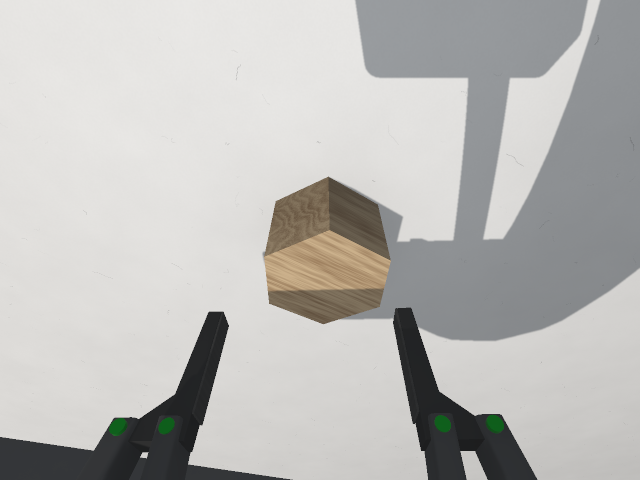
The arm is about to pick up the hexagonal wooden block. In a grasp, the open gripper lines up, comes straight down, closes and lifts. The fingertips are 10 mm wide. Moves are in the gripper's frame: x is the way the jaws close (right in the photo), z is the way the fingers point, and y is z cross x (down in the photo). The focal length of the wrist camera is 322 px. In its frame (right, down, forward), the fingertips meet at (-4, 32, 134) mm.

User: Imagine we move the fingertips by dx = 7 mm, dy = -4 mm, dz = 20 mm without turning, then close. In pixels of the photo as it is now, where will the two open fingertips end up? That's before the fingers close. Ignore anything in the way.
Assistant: (250, 277) and (403, 273)

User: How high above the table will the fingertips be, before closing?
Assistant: 36 mm

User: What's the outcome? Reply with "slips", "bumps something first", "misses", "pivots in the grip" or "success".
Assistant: success

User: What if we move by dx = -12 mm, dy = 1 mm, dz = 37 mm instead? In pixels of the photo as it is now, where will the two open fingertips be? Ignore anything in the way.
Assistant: (220, 260) and (357, 256)

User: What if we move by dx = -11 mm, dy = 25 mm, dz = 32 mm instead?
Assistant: (230, 298) and (357, 295)

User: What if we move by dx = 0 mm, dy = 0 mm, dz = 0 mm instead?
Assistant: (226, 318) and (393, 315)

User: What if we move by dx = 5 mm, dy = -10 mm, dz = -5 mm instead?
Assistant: (230, 313) and (412, 310)
